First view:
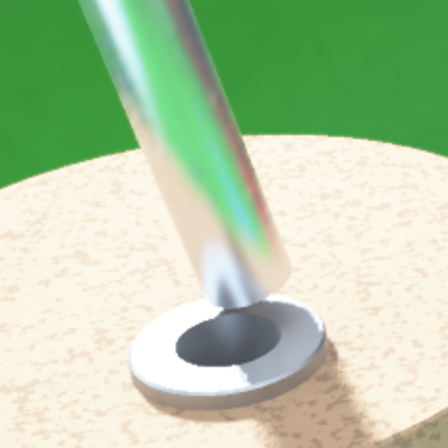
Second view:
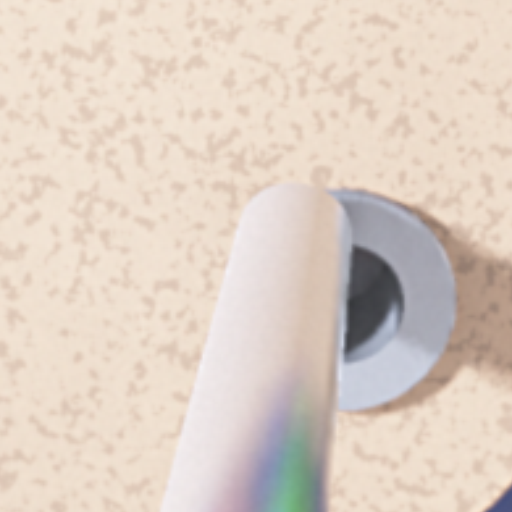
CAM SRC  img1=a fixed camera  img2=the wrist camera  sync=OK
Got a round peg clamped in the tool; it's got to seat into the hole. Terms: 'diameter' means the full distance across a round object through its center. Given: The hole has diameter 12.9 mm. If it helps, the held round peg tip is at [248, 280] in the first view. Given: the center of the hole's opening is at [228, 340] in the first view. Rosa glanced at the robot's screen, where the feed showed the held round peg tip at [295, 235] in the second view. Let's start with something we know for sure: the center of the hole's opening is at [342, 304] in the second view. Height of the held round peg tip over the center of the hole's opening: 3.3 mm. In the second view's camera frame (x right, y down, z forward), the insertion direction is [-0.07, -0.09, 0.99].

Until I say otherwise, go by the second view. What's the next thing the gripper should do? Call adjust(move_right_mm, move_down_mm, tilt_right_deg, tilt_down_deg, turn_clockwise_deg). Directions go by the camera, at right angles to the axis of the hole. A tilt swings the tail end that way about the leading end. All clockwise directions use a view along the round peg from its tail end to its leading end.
adjust(4.9, 8.0, 4, -12, 0)
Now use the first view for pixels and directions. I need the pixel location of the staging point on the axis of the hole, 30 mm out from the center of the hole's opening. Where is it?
[198, 121]
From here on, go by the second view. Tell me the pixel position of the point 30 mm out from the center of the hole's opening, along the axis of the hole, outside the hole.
[356, 387]
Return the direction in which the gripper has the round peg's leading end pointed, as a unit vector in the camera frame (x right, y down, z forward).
[0.01, -0.30, 0.96]
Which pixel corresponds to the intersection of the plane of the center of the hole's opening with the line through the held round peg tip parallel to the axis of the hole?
[294, 229]
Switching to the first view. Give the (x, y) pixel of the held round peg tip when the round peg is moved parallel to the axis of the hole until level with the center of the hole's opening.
[251, 302]
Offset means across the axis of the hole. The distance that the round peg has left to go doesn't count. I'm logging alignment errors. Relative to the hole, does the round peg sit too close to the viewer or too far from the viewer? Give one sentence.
It sits too far from the viewer.
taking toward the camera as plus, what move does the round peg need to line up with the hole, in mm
+8.7 mm
